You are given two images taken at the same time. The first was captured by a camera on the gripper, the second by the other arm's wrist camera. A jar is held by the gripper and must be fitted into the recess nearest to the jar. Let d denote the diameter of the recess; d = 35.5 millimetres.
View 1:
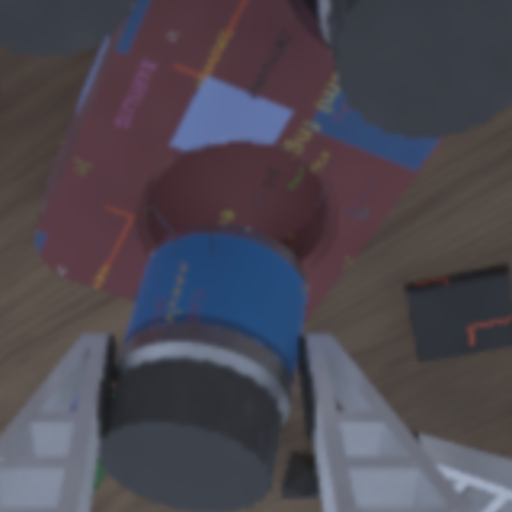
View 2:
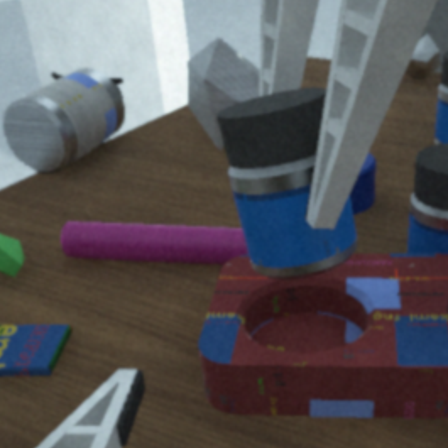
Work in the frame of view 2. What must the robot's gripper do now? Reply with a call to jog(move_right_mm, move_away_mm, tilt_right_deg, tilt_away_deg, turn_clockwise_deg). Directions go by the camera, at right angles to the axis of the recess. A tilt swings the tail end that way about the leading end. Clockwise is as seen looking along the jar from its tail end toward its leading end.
jog(-0.5, -2.2, 10, -8, 0)
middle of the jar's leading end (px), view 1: [229, 272]
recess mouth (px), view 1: [237, 223]
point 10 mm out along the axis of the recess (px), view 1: [238, 257]
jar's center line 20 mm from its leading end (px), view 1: [209, 360]
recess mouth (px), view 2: [305, 311]
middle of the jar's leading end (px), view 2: [305, 260]
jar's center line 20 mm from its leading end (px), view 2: [290, 188]
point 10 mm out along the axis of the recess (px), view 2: [304, 281]
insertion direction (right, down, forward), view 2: [0.02, 0.79, 0.61]
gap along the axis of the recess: 15.2 mm
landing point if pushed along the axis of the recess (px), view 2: [307, 307]
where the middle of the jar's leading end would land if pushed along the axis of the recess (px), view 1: [227, 218]
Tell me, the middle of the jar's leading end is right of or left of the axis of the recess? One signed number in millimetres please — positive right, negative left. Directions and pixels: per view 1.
-1.9
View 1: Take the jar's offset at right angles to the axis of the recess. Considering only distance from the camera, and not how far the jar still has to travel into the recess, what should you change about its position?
Move it farther from the camera
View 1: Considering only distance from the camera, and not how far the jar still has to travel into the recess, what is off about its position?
It is too close to the camera
